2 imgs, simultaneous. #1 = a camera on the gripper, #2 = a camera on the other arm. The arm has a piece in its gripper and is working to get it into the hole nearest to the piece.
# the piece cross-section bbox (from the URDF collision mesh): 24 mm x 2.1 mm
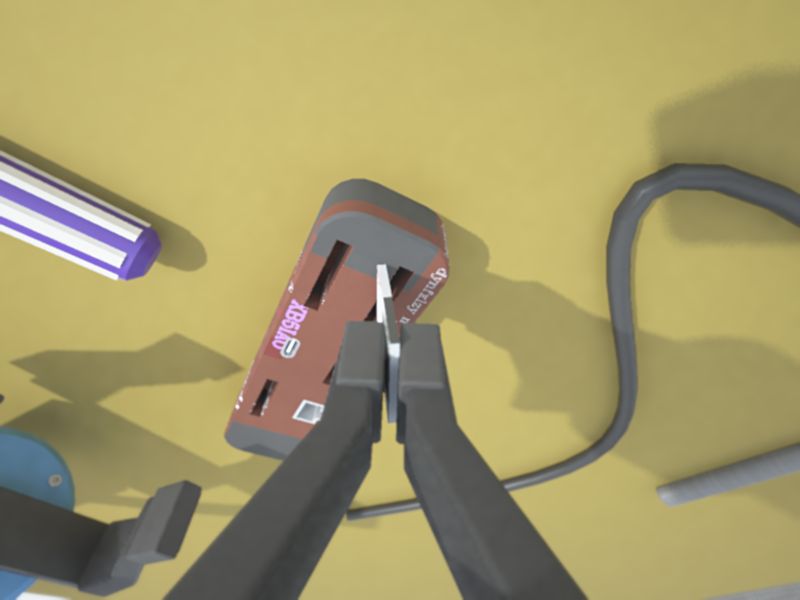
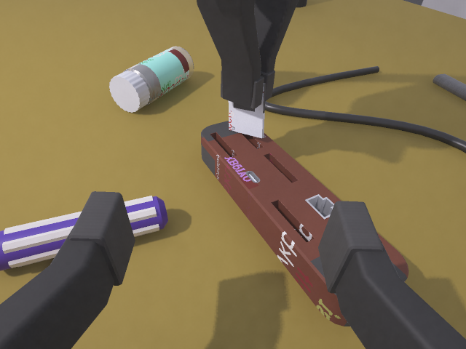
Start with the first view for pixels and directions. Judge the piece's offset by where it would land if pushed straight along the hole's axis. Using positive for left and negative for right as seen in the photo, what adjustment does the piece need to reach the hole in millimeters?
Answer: -1 mm
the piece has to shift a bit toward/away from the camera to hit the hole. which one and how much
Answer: away, 1 mm
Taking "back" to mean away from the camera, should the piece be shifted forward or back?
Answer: back
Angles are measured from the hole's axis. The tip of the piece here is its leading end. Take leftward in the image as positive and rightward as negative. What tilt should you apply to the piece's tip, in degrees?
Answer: -7°
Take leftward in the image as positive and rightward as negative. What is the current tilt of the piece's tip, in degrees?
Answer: 7°
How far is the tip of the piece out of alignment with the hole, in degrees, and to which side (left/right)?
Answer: 7 degrees, left
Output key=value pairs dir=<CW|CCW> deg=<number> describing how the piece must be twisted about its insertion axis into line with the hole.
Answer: dir=CW deg=25
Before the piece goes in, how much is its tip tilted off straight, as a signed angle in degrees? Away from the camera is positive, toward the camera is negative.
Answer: +9°
